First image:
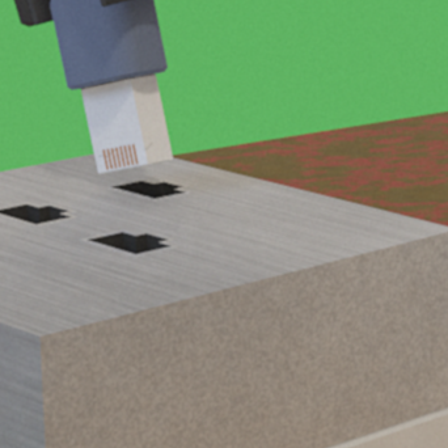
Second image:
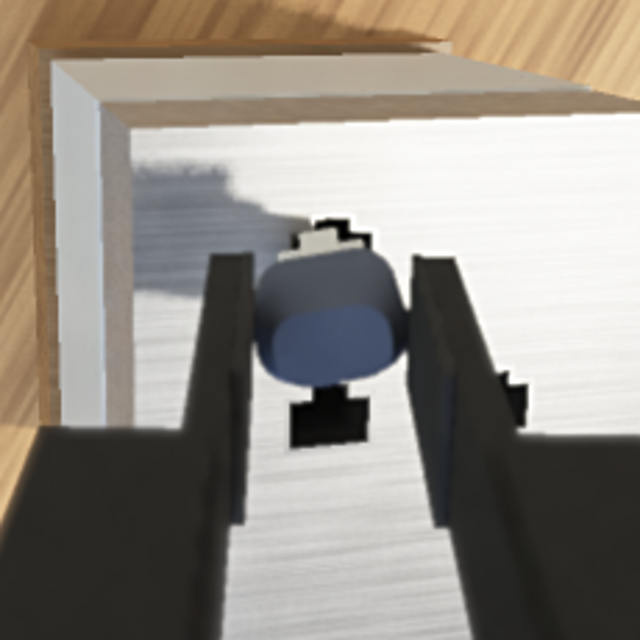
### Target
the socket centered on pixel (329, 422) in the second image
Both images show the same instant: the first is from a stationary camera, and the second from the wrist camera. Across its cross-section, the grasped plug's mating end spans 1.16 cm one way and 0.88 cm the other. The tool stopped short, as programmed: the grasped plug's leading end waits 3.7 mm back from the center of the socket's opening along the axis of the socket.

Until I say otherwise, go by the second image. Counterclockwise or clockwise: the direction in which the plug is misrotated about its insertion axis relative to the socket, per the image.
counterclockwise
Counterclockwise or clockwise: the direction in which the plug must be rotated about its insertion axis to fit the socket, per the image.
clockwise
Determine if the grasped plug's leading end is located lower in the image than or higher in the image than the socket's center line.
higher
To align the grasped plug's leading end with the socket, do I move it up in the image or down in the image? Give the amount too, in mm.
24.2 mm down
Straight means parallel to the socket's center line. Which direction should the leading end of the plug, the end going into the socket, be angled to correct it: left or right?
left
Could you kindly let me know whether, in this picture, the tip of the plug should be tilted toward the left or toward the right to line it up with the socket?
The tip should be tilted toward the left.
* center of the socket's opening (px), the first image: (31, 214)
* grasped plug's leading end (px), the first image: (135, 167)
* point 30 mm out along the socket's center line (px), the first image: (22, 32)
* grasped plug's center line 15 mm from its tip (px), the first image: (118, 80)
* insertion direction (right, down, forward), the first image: [-0.01, 0.94, 0.33]
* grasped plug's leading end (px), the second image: (323, 268)
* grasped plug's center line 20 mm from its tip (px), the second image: (328, 308)
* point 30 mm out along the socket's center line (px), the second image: (402, 506)
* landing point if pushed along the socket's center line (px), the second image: (316, 262)
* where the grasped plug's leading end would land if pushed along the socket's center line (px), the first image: (136, 188)
